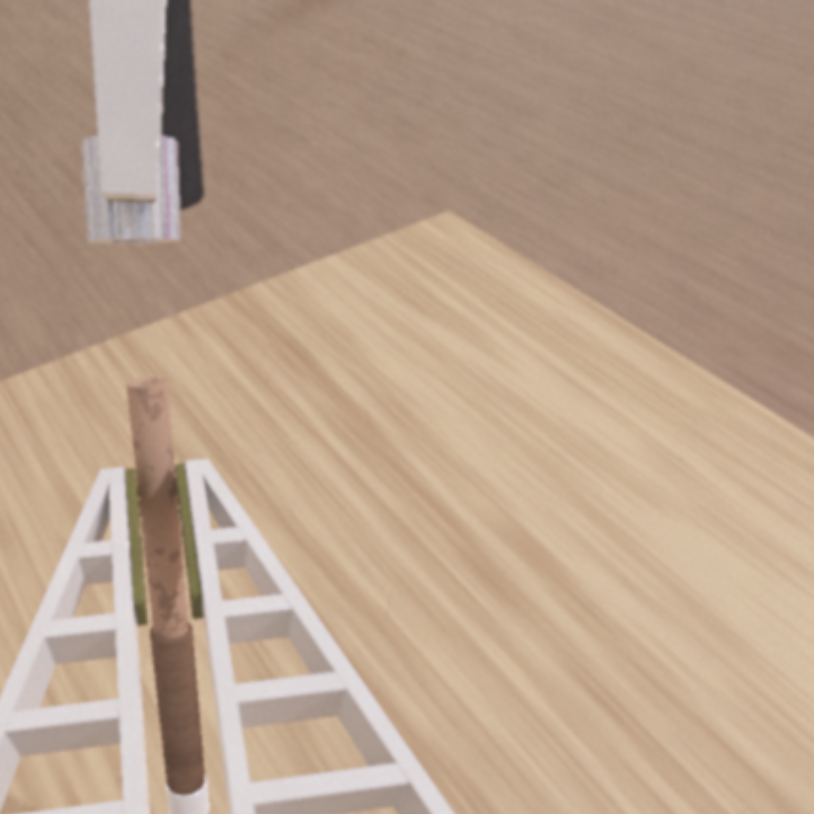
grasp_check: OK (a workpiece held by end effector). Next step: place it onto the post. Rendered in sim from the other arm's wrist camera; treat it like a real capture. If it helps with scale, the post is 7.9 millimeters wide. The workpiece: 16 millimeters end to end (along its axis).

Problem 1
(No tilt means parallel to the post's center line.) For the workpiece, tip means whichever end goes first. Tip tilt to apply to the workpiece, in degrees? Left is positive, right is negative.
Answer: -3°

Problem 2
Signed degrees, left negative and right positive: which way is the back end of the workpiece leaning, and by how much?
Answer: +3°

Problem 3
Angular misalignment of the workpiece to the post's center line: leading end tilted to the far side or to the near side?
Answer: Near side

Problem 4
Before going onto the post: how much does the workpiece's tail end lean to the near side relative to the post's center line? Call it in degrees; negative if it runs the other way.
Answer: -8

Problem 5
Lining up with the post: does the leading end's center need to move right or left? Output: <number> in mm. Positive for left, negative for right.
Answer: 0.3

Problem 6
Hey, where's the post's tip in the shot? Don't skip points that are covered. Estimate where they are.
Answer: [146, 382]

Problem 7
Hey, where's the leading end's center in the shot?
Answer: [134, 240]

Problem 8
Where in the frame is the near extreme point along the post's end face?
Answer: [147, 387]

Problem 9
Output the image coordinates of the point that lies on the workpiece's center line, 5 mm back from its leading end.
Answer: [132, 211]

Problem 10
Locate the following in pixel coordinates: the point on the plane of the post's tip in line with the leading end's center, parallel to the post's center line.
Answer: [148, 380]

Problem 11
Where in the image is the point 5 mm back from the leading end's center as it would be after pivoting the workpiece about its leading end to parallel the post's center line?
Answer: [131, 211]
